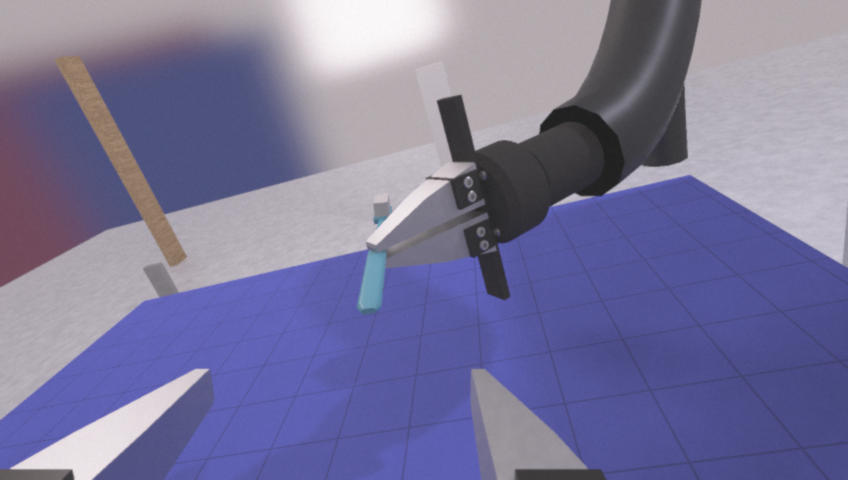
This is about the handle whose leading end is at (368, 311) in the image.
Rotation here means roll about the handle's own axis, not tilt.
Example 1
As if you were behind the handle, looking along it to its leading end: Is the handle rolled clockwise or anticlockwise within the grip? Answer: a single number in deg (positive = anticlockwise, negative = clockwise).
+10

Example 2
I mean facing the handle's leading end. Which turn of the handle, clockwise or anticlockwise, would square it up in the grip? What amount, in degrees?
Anticlockwise, 10°
